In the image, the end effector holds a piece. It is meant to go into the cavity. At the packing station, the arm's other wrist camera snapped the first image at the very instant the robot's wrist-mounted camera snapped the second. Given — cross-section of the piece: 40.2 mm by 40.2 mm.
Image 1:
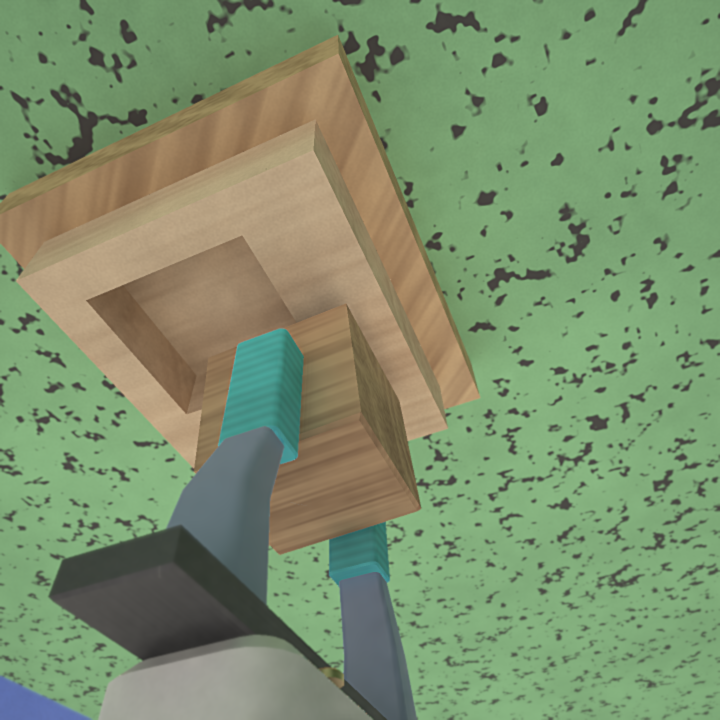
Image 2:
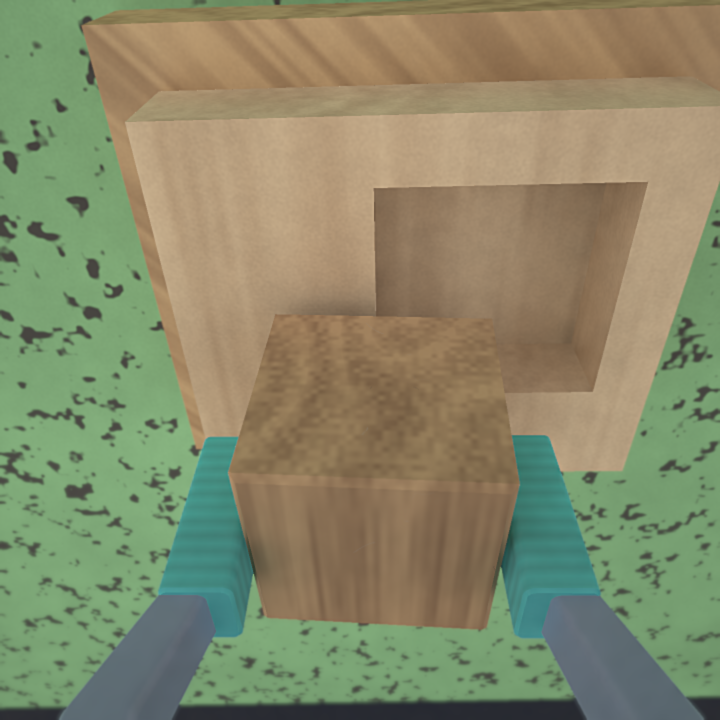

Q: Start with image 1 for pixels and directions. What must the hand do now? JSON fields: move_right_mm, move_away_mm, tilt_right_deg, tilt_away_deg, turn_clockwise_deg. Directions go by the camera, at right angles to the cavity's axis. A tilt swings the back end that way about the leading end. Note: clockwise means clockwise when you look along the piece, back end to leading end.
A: {"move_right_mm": -28.3, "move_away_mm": -7.0, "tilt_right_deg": -4, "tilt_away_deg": -1, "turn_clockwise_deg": 0}
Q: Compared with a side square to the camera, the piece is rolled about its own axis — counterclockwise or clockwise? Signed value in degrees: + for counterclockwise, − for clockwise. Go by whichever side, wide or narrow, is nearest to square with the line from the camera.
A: 23
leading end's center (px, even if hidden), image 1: [308, 378]
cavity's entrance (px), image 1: [211, 335]
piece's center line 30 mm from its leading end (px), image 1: [313, 461]
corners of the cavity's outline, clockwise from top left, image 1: [85, 300], [242, 235], [324, 366], [186, 414]
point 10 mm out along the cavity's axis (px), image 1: [205, 358]
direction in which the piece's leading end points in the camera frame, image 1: [-0.10, -0.67, 0.74]
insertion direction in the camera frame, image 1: [-0.03, -0.65, 0.76]
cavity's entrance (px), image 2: [495, 301]
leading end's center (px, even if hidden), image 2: [382, 392]
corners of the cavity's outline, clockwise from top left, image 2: [373, 188], [648, 181], [593, 391], [377, 394]
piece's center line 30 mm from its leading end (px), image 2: [375, 512]
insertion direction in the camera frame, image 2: [0.02, -0.60, 0.80]
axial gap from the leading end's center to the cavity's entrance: 4 mm
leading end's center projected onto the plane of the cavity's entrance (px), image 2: [382, 379]
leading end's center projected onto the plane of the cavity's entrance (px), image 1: [309, 368]
